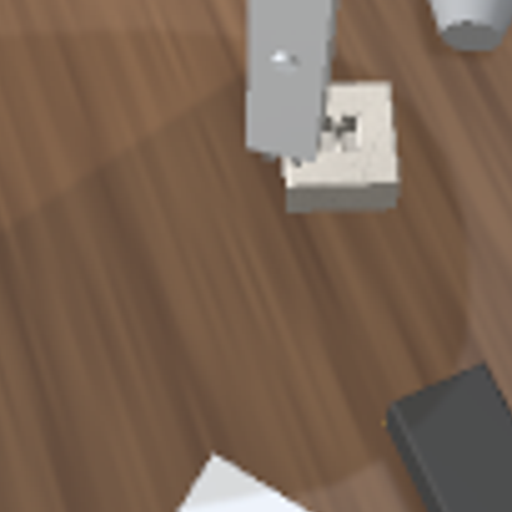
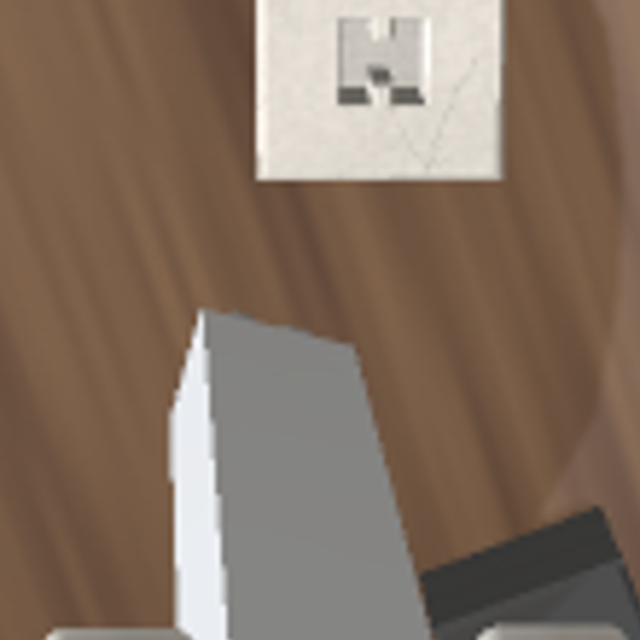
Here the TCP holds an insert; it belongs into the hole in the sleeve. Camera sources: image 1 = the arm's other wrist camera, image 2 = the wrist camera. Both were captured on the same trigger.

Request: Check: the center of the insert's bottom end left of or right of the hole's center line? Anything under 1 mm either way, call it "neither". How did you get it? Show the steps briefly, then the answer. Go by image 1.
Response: Leading end at (285, 150), hole at (339, 132)
Gap along the axis ≈ 23.0 mm
Pushed straight in, it lands at (284, 216)
Its miss has a component of 51.3 px left
Scale that way ≈ 6.47 px/mm
Offset = 51.3 / 6.47 = 7.9 mm
So: left
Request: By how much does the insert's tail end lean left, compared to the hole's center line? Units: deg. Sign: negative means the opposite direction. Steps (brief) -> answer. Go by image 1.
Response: Leading end at (285, 150)
30 mm back along its center line: (291, 43)
If it were straight, that would be at (286, 43)
The difference has a component of 5.1 px right
At about 8.08 px/mm, that's 5.1 / 8.08 = 0.6 mm
Its tail end leans asin(0.6 / 30) = 1° that way, so its leading end points left
So: -1
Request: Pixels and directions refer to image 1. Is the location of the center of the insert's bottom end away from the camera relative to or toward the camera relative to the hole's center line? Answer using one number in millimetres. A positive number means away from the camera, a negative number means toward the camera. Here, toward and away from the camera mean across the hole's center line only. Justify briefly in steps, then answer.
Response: Image 1: leading end at (285, 150), hole at (339, 132)
Image 2: leading end at (258, 353), hole at (383, 62)
Let g be the gap along the axis, d the offset away from image 1's camera, and s the offset to the right in image 1
s ≈ -7.9 mm
In image 1 it looks -3.2 mm out along the axis: 0.45 g + 0.89 d + 0.03 s = -3.2
In image 2 it looks 14.5 mm out along the axis: 0.22 g - 0.88 d + 0.43 s = 14.5
Solving: g = 22.5 mm, d = -14.7 mm
So: -14.7
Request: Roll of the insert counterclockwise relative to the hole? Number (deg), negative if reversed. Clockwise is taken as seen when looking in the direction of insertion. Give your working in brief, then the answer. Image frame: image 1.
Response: Across its leading end, its midline runs from (271, 147) to (298, 153)
Matched to the hole, that would run from (271, 150) to (299, 150)
So it's rolled about 15° clockwise
So: -15
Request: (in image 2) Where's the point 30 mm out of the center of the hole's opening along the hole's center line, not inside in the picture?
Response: (420, 166)
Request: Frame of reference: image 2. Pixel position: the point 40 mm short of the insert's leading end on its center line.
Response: (297, 621)
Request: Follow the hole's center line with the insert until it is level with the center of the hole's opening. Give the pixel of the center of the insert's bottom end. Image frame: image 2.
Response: (250, 251)
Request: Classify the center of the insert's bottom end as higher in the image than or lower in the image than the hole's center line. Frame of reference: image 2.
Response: lower
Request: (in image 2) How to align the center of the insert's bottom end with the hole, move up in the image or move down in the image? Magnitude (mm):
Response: up, 13.9 mm
